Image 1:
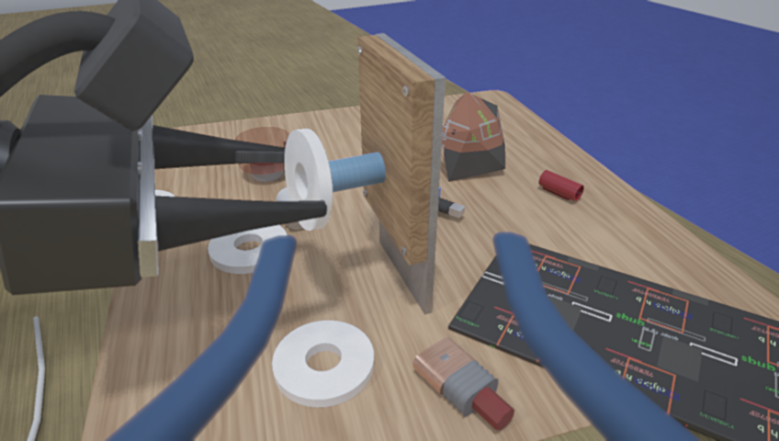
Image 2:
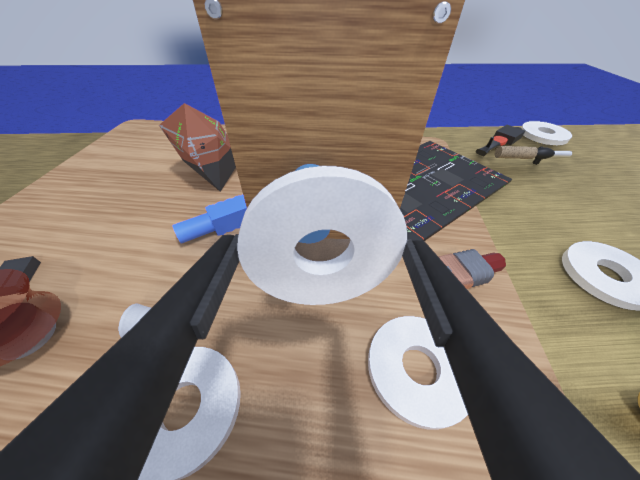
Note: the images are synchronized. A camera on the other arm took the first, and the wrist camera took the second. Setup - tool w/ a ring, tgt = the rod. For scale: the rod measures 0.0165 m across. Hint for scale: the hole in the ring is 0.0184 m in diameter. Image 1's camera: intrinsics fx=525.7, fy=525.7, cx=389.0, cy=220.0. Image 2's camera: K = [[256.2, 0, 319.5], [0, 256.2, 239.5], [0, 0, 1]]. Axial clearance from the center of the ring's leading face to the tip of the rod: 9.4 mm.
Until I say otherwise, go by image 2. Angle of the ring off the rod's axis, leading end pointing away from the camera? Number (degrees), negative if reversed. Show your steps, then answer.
Leading end at [322, 240]
10 mm back along its center line: [325, 262]
If it were straight, that would be at [321, 266]
The difference has a component of 2.9 px towards the camera
At about 2.1 px/mm, that's 2.9 / 2.1 = 1.4 mm
Its rear end leans asin(1.4 / 10) = 8° that way, so its leading end points away from the camera
=> 8
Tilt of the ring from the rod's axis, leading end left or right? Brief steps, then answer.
Leading end at [322, 240]
10 mm back along its center line: [325, 262]
If it were straight, that would be at [321, 266]
The difference has a component of 4.0 px right
At about 3.44 px/mm, that's 4.0 / 3.44 = 1.2 mm
Its rear end leans asin(1.2 / 10) = 7° that way, so its leading end points left
=> Left
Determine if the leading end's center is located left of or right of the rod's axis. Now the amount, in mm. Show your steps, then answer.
Leading end at [322, 240], rod at [306, 227]
Gap along the axis ≈ 9.4 mm
Pushed straight on, it lands at [322, 220]
Its miss has a component of 15.3 px right
Scale that way ≈ 2.87 px/mm
Offset = 15.3 / 2.87 = 5.3 mm
=> Right, 5.3 mm
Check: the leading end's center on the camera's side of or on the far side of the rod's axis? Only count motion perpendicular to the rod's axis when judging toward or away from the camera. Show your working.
Image 2: leading end at [322, 240], rod at [306, 227]
Image 1: leading end at [312, 179], rod at [328, 177]
Let g be the gap along the axis, d the offset away from image 2's camera, and s the offset to the right in image 2
s ≈ 5.3 mm
In image 2 it looks 3.6 mm out along the axis: 0.71 g + 0.71 d - 0.03 s = 3.6
In image 1 it looks 7.9 mm out along the axis: 0.98 g + 0.11 d - 0.17 s = 7.9
Solving: g = 9.4 mm, d = -4.2 mm
=> Camera's side
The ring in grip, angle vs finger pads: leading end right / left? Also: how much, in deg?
Left, 7 degrees
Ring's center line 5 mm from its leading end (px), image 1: [303, 180]
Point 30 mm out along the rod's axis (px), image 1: [270, 188]
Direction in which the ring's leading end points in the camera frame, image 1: [0.87, -0.16, 0.46]
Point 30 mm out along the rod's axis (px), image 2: [299, 304]
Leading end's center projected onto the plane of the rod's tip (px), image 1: [330, 175]
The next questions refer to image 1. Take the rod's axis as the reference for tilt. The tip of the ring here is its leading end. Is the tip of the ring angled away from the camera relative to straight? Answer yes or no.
yes
